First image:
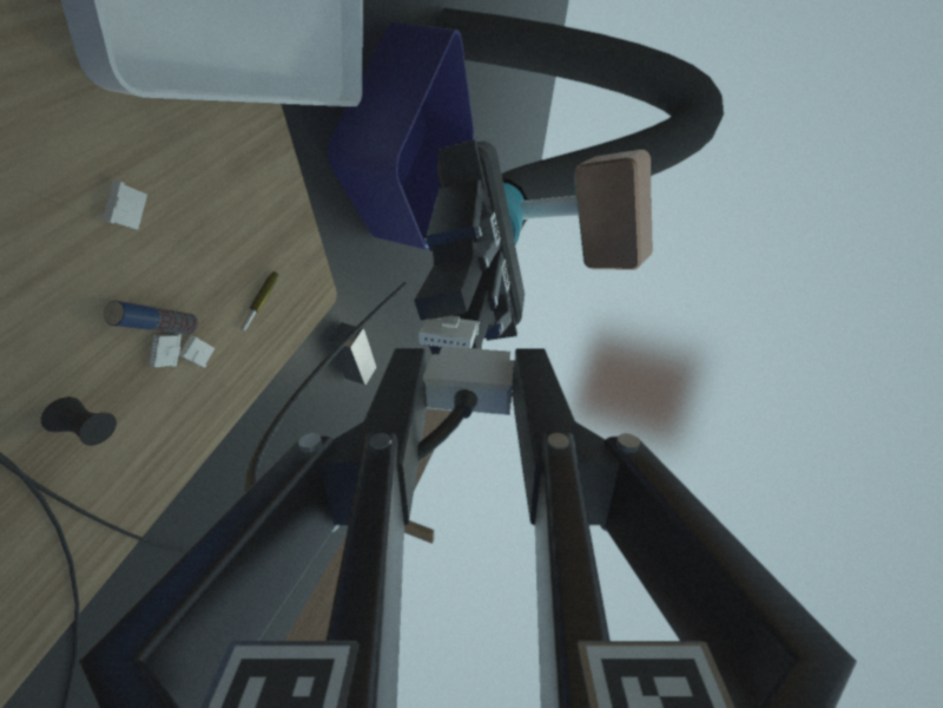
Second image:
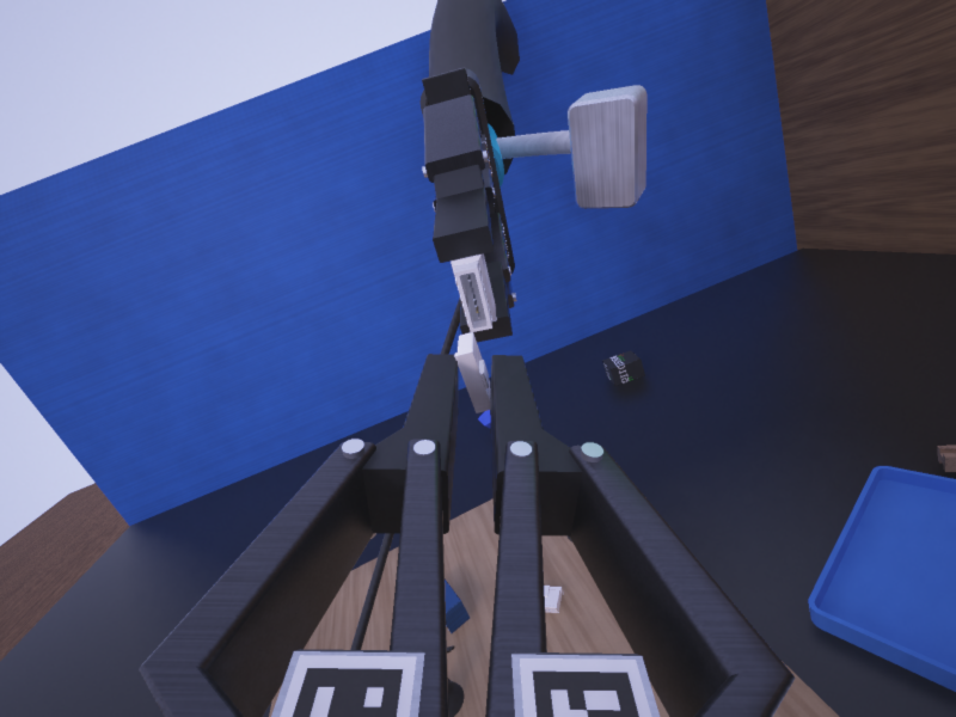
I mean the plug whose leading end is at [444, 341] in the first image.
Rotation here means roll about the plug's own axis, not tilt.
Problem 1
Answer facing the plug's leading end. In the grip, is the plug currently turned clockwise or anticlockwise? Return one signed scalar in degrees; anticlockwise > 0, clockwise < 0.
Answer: -18

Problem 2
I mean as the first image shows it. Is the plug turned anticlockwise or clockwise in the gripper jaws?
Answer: clockwise

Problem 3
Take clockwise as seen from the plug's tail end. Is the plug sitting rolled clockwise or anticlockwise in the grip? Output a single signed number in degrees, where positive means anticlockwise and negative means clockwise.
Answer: 18
